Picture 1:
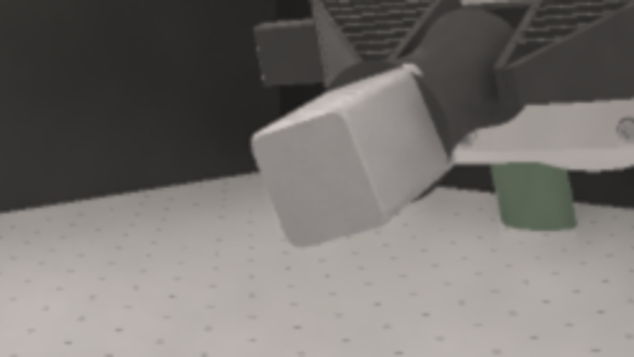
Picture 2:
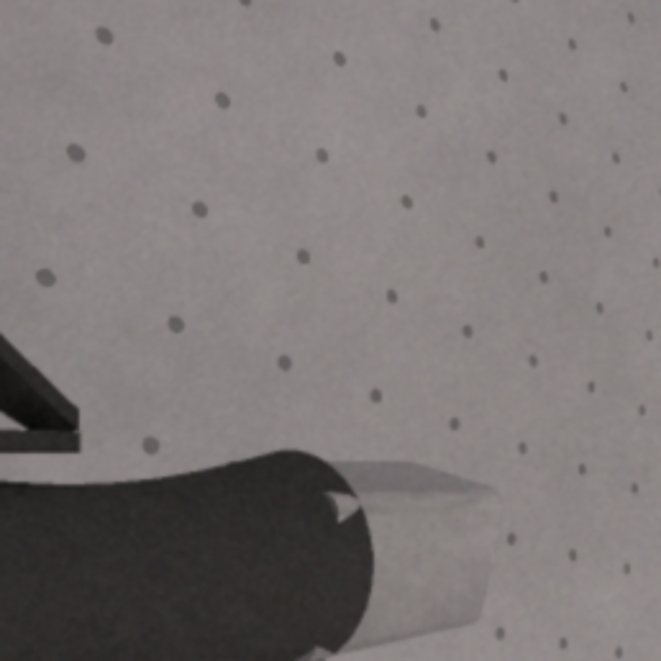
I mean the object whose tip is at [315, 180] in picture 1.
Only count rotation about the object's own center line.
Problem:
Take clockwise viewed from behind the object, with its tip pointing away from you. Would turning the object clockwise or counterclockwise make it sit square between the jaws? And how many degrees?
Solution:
14° counterclockwise
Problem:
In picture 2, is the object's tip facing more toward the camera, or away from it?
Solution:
Away
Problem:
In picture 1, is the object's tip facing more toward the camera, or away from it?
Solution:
Toward
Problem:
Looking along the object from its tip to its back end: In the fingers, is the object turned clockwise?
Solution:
No
